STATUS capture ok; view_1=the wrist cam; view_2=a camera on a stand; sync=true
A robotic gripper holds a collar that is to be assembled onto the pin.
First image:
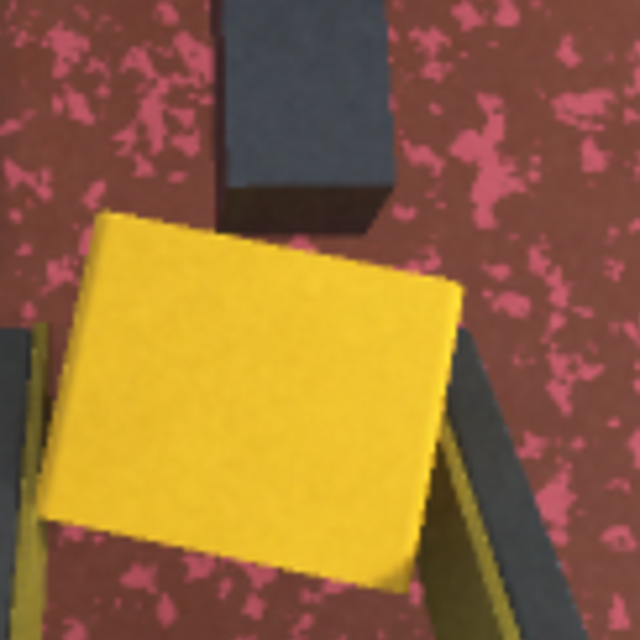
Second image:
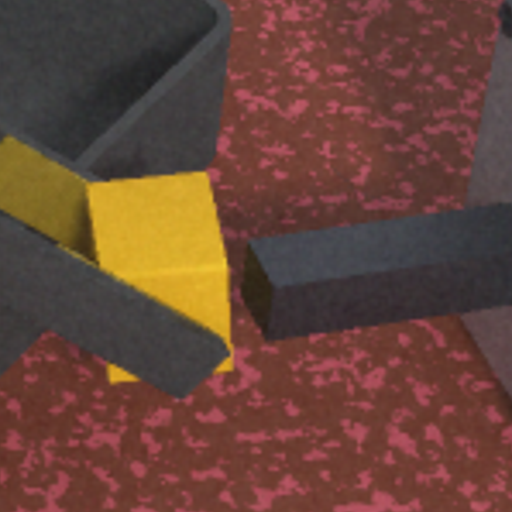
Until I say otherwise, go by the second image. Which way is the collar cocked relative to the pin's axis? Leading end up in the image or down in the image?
Down

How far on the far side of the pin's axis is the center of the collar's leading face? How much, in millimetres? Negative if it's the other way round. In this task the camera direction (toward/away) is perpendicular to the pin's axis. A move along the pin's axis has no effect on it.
+1

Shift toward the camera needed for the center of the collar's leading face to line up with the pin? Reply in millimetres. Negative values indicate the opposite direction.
+1

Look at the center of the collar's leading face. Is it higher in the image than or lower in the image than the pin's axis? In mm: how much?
Higher, 4 mm

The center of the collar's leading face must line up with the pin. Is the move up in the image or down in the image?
Down

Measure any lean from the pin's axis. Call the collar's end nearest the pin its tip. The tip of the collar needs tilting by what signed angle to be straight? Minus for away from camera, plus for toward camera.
-14°

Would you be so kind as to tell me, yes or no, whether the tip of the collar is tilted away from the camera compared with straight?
No

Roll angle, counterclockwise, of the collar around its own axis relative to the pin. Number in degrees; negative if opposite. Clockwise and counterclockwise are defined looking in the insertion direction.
0
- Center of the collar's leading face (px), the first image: [262, 271]
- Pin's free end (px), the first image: [300, 212]
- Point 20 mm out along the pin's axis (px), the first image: [311, 494]
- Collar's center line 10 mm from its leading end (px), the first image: [233, 415]
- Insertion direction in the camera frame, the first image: [0.00, -0.97, 0.24]
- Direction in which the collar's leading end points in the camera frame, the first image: [0.21, -0.97, 0.11]
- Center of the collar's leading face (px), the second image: [219, 270]
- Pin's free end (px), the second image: [256, 290]
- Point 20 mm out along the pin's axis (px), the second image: [132, 309]
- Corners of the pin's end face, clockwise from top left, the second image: [247, 239], [273, 287], [265, 342], [239, 294]
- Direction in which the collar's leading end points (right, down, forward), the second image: [0.99, -0.11, -0.10]
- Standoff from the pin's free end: 5 mm
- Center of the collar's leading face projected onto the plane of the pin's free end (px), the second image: [250, 266]
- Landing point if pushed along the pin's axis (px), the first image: [259, 201]
